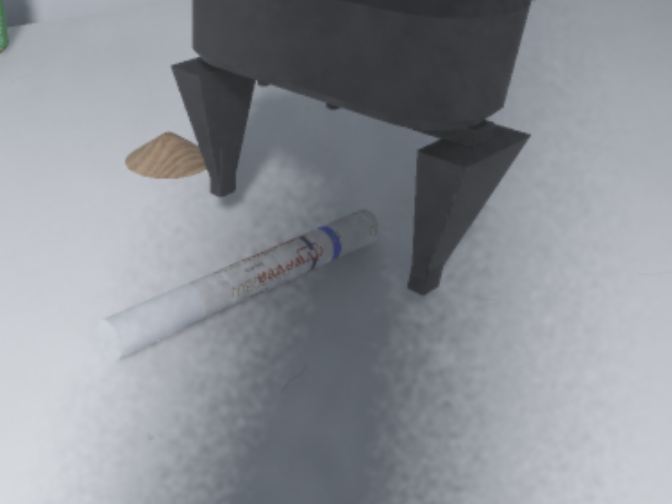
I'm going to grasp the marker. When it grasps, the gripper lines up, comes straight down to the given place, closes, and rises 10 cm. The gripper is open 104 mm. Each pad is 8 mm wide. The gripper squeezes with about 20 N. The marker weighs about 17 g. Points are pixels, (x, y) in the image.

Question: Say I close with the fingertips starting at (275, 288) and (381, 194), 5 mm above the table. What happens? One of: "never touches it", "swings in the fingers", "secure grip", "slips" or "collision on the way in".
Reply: collision on the way in
